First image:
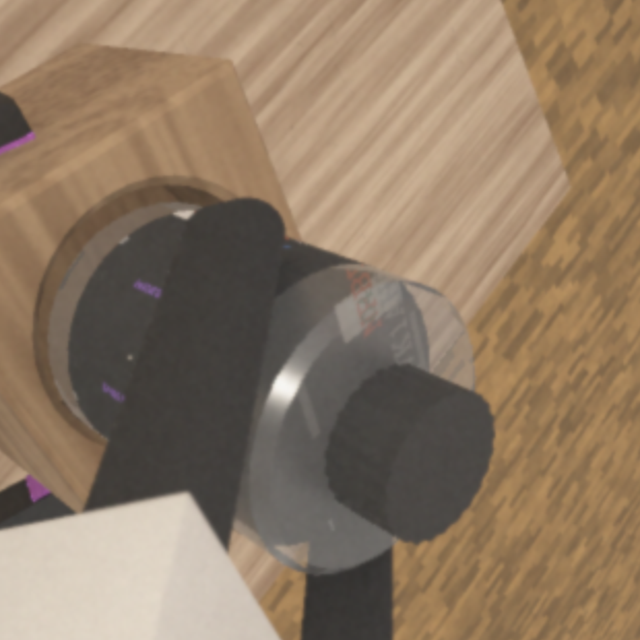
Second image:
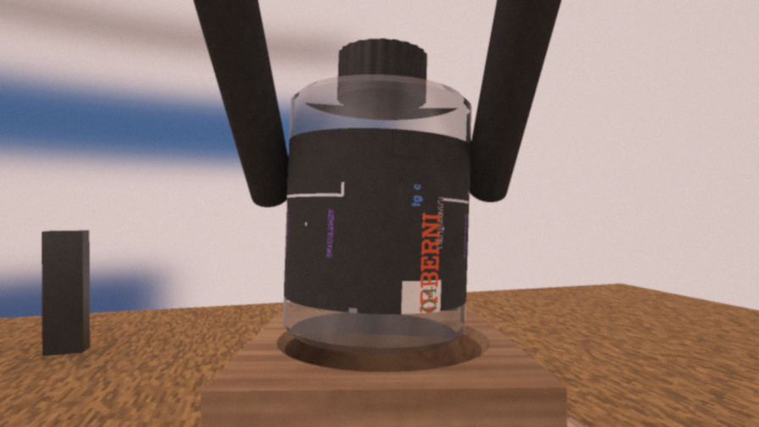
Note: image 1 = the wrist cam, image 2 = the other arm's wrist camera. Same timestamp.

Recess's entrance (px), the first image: [171, 319]
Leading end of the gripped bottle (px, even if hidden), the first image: [160, 323]
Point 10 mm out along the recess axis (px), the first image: [200, 333]
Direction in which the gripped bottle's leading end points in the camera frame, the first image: [-0.72, -0.33, 0.61]
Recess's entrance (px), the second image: [383, 336]
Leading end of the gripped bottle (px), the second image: [373, 329]
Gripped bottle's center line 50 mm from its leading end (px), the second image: [380, 139]
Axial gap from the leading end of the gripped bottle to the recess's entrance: 0.29 cm
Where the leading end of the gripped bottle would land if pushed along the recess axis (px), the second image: [373, 340]
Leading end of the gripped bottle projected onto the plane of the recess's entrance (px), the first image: [152, 319]
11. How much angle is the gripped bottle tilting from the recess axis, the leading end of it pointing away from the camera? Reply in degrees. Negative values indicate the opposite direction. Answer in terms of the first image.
-1
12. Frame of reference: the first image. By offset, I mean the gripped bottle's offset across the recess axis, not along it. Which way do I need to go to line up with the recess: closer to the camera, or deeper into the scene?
Deeper into the scene.
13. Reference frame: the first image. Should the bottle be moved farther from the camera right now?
Yes
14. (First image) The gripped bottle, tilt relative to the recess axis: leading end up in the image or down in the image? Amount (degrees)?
Up, 1 deg
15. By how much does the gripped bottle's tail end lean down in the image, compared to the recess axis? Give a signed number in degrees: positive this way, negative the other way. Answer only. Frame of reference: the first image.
1
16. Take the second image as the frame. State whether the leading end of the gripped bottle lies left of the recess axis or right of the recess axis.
Left
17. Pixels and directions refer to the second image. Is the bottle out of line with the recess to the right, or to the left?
left
